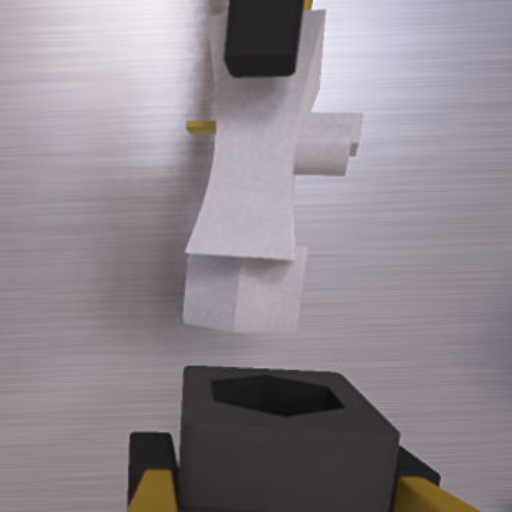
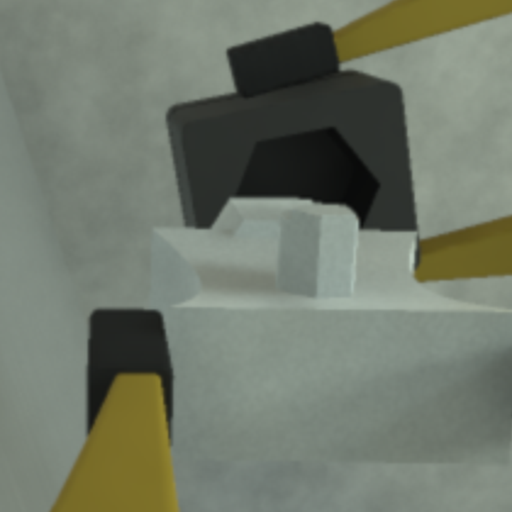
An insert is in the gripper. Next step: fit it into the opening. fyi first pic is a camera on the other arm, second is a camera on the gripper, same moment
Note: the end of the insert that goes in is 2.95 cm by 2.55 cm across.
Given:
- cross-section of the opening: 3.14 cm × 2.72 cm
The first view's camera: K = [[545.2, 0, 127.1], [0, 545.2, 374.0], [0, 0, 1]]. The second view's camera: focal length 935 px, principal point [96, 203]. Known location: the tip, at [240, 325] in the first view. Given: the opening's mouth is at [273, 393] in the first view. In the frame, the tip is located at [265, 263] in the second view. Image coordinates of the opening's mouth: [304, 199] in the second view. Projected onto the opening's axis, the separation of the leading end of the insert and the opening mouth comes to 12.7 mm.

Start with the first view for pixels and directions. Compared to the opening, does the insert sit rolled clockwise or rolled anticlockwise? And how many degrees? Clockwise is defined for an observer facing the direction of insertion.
clockwise, 12°

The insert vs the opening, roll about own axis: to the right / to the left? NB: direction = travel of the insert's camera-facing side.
left

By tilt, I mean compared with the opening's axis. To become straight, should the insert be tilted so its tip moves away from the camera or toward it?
It should be tilted so its tip moves away from the camera.

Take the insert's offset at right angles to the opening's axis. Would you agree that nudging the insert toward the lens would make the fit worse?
No

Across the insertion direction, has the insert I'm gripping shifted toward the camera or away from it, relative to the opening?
It has shifted away from the camera.
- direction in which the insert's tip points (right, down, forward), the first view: [-0.07, 0.97, 0.22]
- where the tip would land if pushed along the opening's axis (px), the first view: [237, 377]
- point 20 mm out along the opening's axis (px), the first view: [282, 303]
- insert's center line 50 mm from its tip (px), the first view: [266, 98]

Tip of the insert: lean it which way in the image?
Right

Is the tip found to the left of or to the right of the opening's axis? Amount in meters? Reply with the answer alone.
left, 0.0086 m

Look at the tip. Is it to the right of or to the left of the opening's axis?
left
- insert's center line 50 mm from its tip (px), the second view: [326, 363]
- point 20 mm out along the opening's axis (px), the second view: [334, 225]
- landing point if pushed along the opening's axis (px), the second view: [250, 244]
